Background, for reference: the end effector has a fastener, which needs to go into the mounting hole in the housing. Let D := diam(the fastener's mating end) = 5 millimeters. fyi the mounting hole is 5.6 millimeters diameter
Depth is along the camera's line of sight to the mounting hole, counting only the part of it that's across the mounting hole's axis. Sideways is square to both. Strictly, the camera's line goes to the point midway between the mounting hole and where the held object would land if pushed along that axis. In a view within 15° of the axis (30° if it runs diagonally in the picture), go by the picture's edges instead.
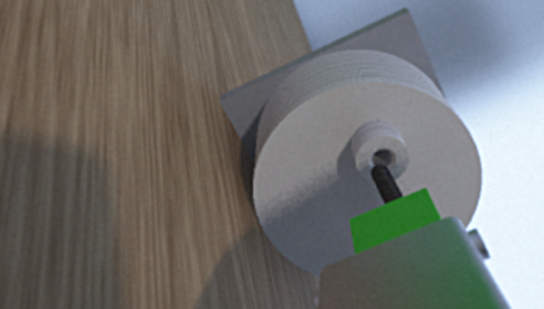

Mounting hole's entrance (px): (382, 160)
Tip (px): (379, 171)
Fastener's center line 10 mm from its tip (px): (389, 191)
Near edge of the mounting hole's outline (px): (379, 151)
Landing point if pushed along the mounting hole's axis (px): (376, 162)
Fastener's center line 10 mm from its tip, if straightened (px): (385, 190)
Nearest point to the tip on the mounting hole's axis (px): (385, 168)
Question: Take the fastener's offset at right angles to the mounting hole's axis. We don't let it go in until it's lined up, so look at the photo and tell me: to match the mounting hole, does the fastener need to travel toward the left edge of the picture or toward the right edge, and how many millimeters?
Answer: Toward the right edge, 1.9 mm
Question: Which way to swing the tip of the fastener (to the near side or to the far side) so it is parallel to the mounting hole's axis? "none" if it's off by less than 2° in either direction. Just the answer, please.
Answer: Far side
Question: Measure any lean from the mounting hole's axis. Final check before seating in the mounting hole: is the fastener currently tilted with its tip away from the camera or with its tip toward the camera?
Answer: It is tilted with its tip 4° toward the camera.
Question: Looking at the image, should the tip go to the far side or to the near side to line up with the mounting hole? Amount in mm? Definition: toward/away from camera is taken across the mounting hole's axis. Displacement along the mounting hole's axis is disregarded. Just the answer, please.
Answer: Near side, 0.1 mm
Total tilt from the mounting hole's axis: 6°
